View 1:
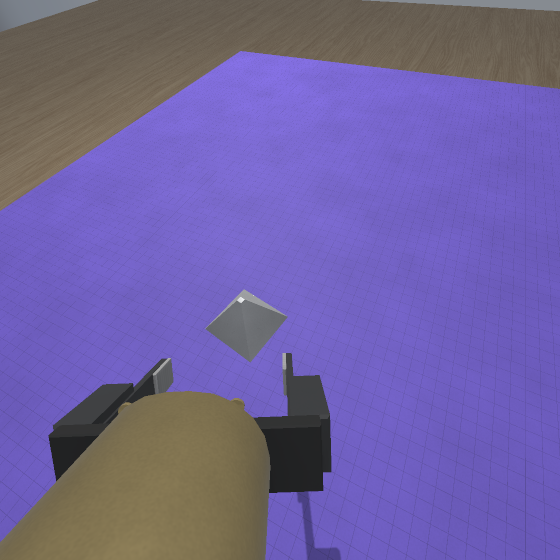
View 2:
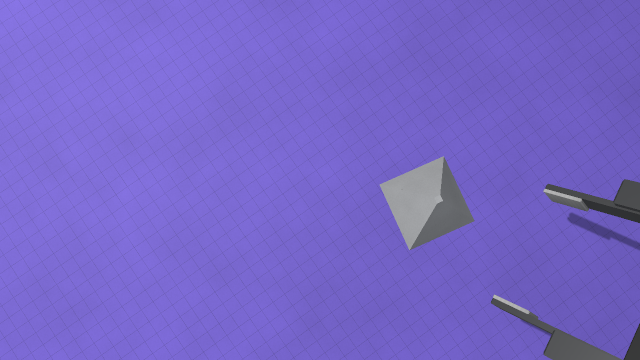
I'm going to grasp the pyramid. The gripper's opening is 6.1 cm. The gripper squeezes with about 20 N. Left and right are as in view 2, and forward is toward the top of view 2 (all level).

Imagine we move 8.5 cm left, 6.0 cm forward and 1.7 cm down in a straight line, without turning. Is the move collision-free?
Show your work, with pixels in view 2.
Path of the gripper's tip: (523, 246) to (362, 142)
Height above the table: 4.1 cm to 2.5 cm
Nothing is in the way.
Answer: Yes
